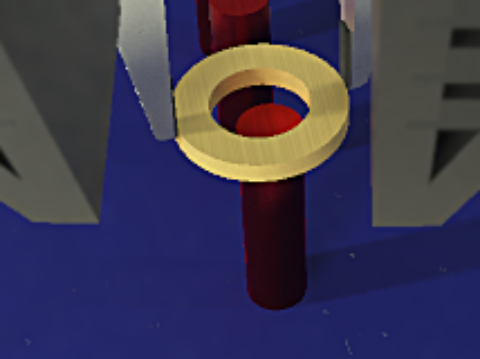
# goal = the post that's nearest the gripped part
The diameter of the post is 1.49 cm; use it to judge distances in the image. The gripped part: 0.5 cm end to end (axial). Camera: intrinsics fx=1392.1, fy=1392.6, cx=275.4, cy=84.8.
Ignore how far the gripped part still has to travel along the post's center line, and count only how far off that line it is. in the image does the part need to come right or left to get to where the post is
right

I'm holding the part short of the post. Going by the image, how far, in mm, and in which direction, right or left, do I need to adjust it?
2 mm, right

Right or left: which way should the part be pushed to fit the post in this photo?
It should be pushed to the right.

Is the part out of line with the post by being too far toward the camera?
Yes

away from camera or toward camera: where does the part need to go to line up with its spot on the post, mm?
away from camera, 1 mm
